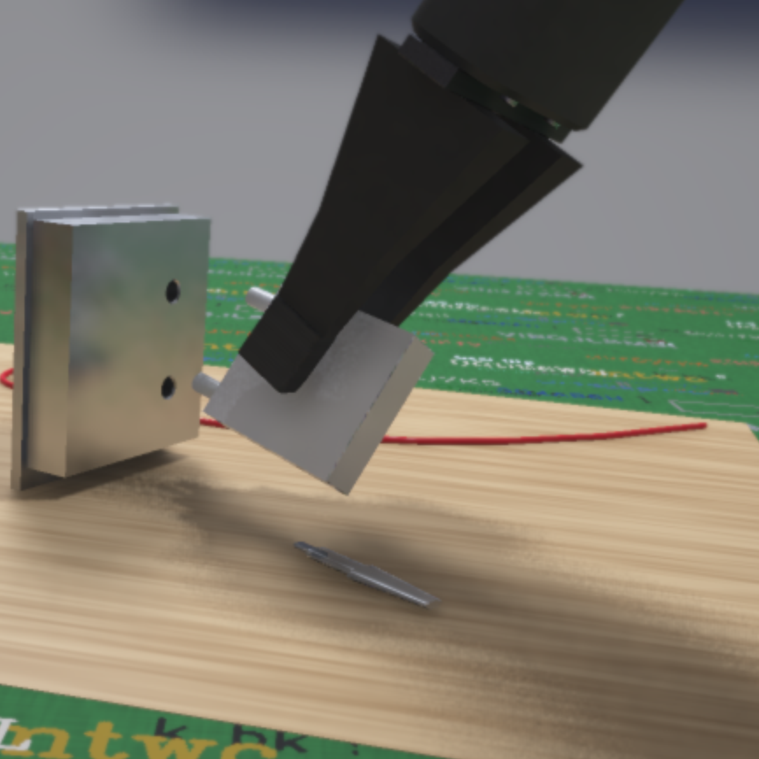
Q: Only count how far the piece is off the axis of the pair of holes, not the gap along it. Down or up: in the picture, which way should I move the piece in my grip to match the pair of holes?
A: down
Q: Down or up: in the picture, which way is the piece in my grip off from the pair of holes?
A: up
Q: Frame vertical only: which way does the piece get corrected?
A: Toward the bottom
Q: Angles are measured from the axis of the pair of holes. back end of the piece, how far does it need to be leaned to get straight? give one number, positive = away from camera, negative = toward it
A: +13°
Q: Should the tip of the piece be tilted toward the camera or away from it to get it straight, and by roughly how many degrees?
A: Toward the camera, 13°
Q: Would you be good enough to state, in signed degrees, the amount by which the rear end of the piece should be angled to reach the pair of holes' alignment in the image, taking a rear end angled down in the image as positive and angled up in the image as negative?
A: -12°
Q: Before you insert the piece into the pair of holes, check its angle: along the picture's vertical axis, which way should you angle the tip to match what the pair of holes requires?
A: Down
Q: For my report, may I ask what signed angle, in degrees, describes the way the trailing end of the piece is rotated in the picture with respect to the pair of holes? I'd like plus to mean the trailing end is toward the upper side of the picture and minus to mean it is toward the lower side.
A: -12°
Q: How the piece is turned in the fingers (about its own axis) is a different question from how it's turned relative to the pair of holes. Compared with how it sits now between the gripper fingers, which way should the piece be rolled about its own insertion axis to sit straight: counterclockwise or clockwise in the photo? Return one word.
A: counterclockwise
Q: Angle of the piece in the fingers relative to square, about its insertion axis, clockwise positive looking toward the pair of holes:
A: +21°
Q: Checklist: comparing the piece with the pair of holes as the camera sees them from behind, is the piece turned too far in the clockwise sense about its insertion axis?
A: Yes
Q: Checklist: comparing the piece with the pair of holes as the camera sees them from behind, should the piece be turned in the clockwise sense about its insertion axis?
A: No
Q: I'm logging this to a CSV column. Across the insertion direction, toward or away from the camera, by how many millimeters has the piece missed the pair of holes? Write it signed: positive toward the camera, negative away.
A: 3
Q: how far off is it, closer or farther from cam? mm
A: closer, 3 mm
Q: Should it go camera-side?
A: No.
